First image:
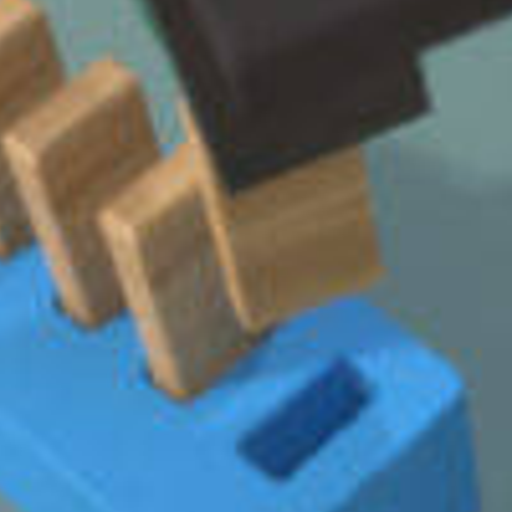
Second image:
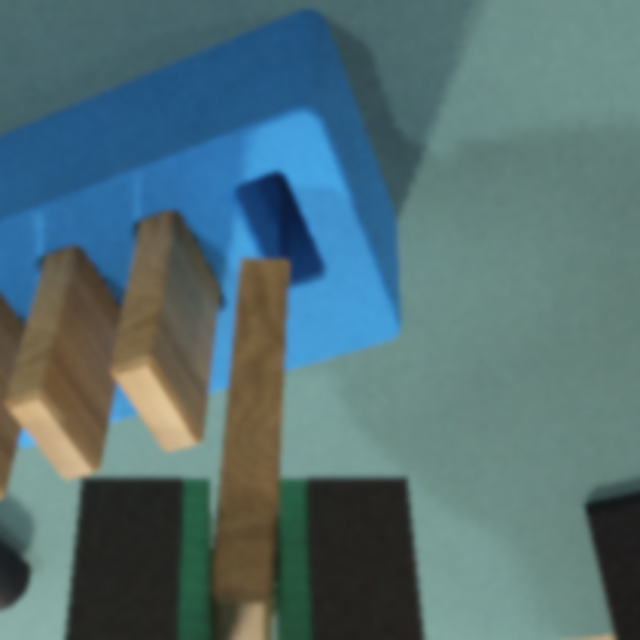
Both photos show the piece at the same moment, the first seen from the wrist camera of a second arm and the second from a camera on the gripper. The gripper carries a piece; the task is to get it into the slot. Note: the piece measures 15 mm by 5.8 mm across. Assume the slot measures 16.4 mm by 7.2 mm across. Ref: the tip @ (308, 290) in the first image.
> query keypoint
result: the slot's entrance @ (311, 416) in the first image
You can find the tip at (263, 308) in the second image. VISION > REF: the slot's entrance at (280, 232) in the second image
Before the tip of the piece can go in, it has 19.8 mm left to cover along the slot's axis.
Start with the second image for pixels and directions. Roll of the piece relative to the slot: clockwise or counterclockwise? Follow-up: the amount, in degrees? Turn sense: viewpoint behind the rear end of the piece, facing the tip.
Clockwise, 24 deg

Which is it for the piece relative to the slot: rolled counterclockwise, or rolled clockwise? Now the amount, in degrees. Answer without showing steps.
Clockwise, 24 deg

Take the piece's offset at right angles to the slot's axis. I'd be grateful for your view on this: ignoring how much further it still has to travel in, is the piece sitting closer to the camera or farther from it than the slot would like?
closer

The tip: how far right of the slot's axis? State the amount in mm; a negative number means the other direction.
-1.5
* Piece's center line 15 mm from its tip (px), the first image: (288, 200)
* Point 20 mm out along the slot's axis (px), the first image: (286, 309)
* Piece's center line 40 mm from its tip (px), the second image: (246, 565)
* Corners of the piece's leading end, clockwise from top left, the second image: (246, 259), (283, 260), (279, 353), (245, 352)
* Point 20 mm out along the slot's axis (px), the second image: (274, 329)
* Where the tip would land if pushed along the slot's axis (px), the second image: (271, 212)
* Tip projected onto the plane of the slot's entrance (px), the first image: (331, 396)

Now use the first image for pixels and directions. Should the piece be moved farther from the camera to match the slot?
No

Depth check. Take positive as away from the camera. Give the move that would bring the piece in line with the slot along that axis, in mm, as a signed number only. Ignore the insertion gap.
-1.9
